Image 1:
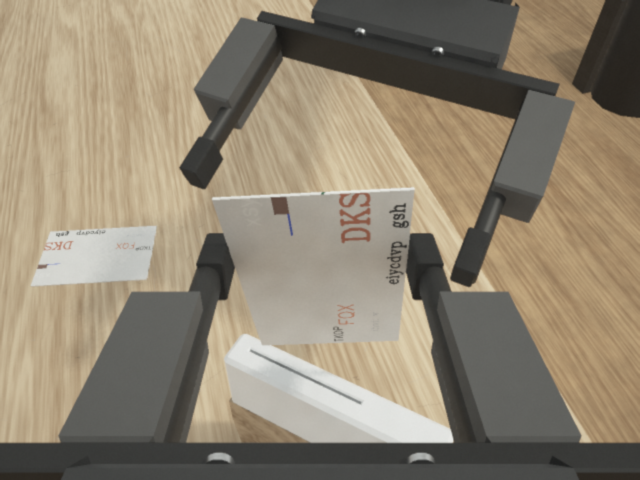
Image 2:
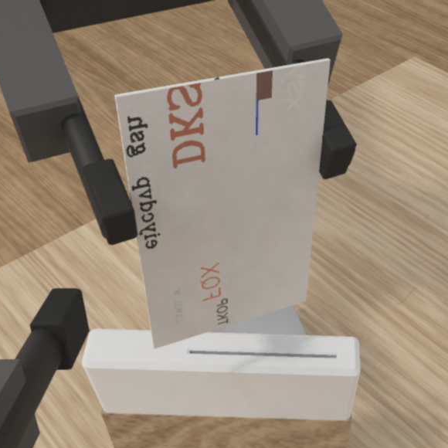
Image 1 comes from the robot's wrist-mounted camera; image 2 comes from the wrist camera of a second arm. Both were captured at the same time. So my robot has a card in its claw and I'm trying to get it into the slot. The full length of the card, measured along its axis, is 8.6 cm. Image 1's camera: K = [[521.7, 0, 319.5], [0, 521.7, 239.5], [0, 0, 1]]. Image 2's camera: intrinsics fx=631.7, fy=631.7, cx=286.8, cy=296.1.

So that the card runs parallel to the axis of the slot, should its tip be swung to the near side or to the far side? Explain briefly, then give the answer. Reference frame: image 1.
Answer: Tip at x=329, y=342
50 mm back along its center line: x=321, y=270
If it were straight, that would be at x=335, y=256
The difference has a component of 13.5 px to the near side
At about 2.29 px/mm, that's 13.5 / 2.29 = 5.9 mm
Its rear end leans asin(5.9 / 50) = 7° that way, so its tip points to the far side
Answer: Near side

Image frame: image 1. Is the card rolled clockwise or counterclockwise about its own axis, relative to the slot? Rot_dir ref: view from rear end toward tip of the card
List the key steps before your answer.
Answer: Across its tip, its midline runs from x=265, y=344 to x=394, y=340
Matched to the slot, that would run from x=274, y=318 to x=390, y=368
So it's rolled about 27° counterclockwise
Answer: Counterclockwise

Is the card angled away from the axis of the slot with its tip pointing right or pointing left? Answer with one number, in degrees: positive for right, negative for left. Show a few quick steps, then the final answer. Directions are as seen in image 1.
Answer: Tip at x=329, y=342
50 mm back along its center line: x=321, y=270
If it were straight, that would be at x=335, y=256
The difference has a component of 13.7 px left
At about 3.09 px/mm, that's 13.7 / 3.09 = 4.4 mm
Its rear end leans asin(4.4 / 50) = 5° that way, so its tip points right
Answer: 5
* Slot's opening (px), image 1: x=303, y=374
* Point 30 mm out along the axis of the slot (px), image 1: x=303, y=334
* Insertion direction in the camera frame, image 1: [-0.02, 0.70, 0.71]
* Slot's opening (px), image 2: x=263, y=353
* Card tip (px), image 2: x=232, y=323
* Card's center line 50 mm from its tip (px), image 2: x=230, y=200
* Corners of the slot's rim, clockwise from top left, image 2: x=191, y=349, x=334, y=353, x=334, y=357, x=191, y=352
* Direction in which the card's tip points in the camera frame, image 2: [-0.05, 0.71, 0.71]
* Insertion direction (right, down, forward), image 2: [-0.02, 0.60, 0.80]
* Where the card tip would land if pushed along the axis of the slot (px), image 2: x=236, y=363
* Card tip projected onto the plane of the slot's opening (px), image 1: x=327, y=375
